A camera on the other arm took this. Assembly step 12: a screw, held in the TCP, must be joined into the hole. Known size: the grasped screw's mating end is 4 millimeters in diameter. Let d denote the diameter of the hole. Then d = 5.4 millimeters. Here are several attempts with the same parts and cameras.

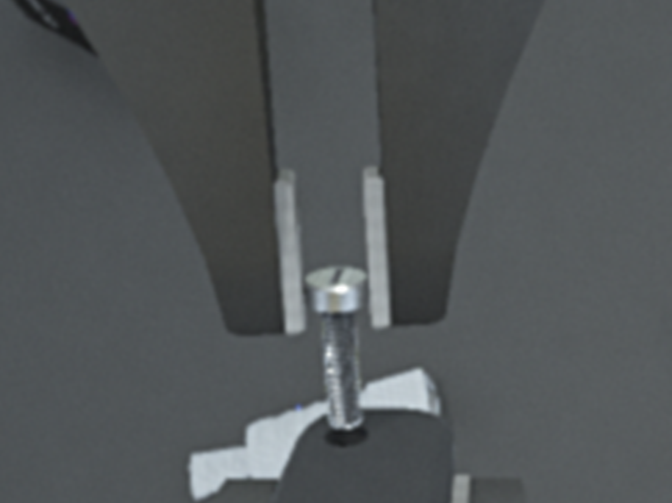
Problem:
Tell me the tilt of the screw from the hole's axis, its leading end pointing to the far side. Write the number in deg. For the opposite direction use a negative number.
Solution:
0
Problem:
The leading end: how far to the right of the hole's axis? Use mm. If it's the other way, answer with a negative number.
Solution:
0.0
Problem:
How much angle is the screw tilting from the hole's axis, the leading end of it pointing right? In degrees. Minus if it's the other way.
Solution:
0
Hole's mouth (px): (346, 436)
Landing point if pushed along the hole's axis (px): (346, 436)
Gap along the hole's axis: 2.0 mm

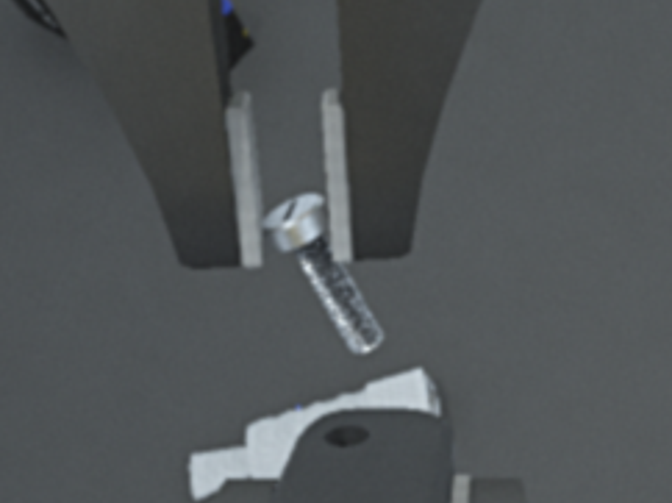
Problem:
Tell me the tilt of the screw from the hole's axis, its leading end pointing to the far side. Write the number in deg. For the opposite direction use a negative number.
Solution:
4
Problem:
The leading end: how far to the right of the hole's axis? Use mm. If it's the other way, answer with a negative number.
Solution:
3.2
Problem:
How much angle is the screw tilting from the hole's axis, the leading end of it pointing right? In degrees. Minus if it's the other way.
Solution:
24
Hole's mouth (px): (346, 436)
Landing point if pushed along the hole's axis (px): (373, 438)
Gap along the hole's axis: 12.4 mm

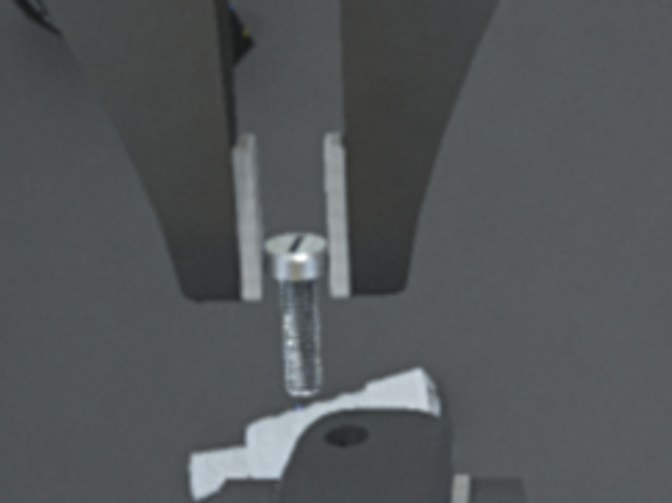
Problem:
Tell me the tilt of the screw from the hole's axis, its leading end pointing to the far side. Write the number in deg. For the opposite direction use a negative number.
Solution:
3
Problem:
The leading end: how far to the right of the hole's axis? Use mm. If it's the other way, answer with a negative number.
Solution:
-4.6
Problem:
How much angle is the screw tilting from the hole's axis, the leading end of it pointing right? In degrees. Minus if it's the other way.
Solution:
-1
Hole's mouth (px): (346, 436)
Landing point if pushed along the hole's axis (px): (307, 433)
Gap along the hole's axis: 6.1 mm

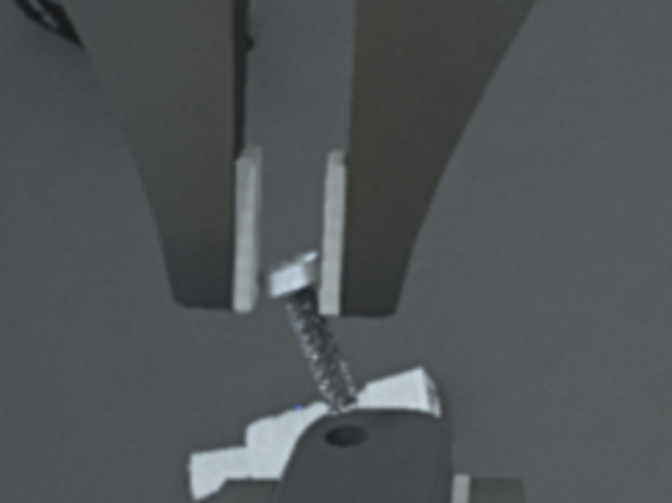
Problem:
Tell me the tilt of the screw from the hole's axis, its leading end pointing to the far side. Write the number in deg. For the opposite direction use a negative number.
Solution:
-11
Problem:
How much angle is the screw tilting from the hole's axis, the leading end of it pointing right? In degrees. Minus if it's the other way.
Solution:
17
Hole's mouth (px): (346, 436)
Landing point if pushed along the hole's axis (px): (346, 445)
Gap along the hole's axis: 5.0 mm
